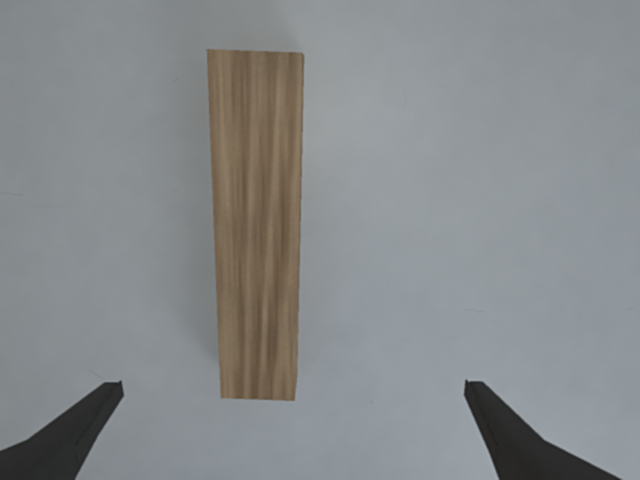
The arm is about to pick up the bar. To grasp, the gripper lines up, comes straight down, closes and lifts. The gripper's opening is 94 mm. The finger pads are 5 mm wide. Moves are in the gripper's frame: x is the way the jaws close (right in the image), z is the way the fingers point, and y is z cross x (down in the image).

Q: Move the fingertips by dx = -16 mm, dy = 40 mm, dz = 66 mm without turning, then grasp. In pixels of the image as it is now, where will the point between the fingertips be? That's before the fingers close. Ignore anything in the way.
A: (269, 372)

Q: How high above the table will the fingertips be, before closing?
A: 7 mm

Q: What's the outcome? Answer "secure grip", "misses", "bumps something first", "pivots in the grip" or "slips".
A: secure grip
